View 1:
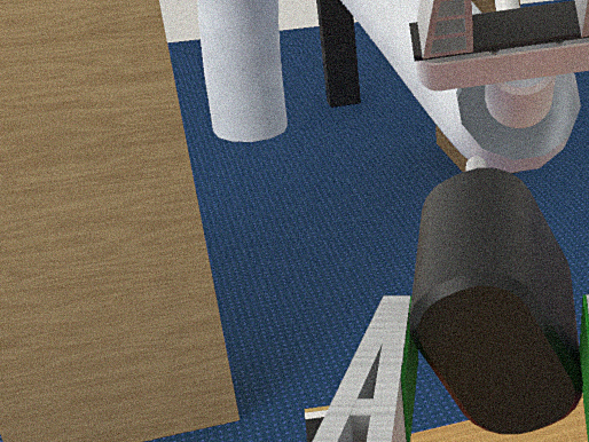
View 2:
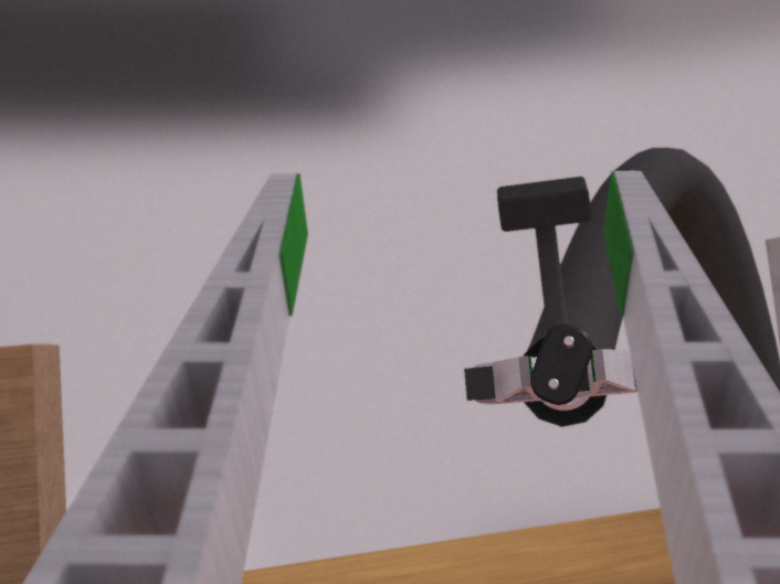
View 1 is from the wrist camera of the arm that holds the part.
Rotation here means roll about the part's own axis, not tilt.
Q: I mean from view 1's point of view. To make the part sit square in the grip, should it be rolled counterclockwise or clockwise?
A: clockwise
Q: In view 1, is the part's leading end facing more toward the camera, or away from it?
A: away
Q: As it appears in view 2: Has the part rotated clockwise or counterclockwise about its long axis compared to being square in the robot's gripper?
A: clockwise
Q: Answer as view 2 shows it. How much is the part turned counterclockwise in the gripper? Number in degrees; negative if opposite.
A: -26.0
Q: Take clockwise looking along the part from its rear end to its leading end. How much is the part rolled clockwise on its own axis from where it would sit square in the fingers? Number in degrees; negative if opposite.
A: -26.0
